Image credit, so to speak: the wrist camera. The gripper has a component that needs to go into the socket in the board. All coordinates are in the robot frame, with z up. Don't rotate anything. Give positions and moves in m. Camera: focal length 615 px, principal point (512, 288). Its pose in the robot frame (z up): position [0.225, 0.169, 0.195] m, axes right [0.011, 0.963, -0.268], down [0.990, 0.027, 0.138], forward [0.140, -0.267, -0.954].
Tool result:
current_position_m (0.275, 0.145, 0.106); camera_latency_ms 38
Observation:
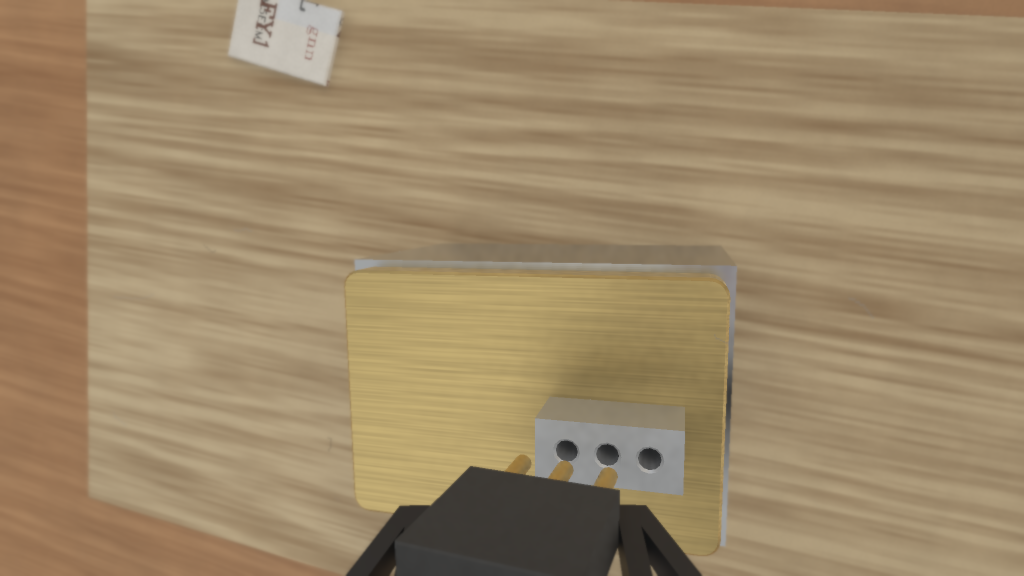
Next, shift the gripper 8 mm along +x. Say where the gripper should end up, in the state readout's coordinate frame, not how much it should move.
(0.283, 0.145, 0.106)

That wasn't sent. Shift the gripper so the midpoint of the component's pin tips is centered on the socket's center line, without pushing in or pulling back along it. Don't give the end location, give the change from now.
(0.001, 0.006, 0.000)

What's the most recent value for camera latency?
38 ms
